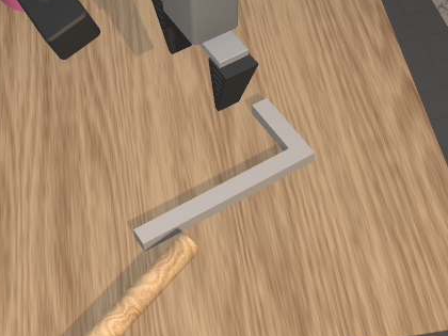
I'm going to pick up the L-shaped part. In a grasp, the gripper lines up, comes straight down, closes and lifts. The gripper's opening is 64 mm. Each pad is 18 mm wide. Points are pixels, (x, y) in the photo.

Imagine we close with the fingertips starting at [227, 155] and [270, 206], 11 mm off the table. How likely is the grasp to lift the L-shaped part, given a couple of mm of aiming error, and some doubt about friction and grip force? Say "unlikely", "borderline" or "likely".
borderline
